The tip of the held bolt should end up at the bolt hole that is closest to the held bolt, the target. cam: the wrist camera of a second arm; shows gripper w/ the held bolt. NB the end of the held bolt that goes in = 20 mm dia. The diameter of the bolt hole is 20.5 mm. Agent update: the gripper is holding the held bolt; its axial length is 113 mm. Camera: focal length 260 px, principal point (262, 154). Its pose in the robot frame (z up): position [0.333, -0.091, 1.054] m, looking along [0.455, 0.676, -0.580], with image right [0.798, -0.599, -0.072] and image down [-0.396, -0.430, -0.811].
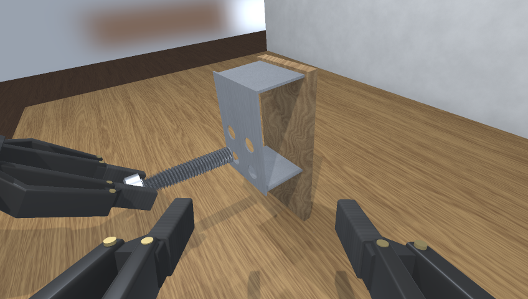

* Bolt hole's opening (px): (248, 145)
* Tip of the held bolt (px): (230, 154)
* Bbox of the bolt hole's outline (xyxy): [244, 137, 253, 152]
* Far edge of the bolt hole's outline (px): (245, 146)
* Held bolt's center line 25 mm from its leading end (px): (210, 161)
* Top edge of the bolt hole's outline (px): (245, 137)
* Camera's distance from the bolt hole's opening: 32.0 cm
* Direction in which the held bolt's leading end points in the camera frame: [0.83, -0.34, 0.43]
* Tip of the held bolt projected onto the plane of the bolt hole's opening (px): (248, 145)
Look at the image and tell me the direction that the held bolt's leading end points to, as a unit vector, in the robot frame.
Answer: [1.00, -0.06, -0.03]
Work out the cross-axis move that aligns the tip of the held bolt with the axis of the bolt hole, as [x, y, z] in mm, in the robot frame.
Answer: [0.0, 0.1, 0.0]
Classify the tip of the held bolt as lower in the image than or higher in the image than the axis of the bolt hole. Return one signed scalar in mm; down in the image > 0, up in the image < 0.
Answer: +0.1
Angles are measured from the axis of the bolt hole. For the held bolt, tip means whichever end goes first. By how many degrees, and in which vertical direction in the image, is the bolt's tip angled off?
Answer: 3.5° down
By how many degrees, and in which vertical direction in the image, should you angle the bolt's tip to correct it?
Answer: 3.5° up
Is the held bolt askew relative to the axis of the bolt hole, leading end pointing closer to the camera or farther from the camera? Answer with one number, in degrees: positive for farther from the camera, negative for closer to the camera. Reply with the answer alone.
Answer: -1.7
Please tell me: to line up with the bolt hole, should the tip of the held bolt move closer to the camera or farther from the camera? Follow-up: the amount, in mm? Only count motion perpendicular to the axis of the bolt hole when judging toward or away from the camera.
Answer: Unclear from this view: probably between 4.0 mm closer and 9.0 mm farther. A closer look or another angle would help.
